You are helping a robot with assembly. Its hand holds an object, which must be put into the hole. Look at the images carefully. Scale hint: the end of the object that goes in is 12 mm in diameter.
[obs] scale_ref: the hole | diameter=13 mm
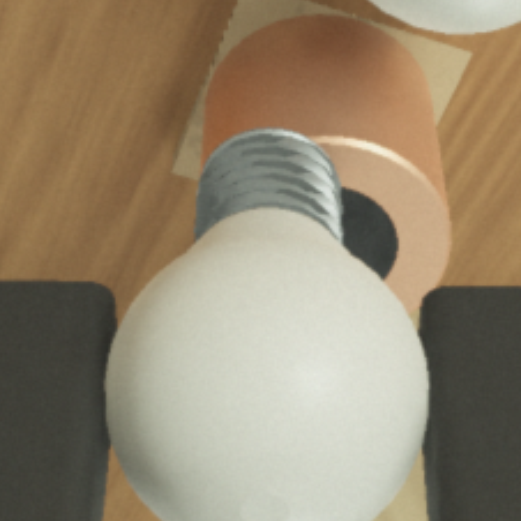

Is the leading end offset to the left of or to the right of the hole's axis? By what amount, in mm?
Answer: 4 mm left
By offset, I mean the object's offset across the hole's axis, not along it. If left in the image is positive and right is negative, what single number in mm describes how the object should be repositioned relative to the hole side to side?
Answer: -4 mm
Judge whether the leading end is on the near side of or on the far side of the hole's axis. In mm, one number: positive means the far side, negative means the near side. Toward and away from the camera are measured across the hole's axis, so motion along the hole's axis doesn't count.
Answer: -7
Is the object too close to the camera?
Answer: Yes.
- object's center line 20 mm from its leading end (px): (267, 339)
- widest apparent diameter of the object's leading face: 138 px
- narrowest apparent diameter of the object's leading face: 113 px
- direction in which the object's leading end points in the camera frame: [0.01, -0.56, 0.83]
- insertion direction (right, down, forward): [0.01, -0.56, 0.83]
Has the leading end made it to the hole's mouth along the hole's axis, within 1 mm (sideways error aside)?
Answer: yes
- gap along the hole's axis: 0 mm
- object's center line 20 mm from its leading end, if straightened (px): (267, 339)
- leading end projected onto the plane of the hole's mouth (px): (269, 182)
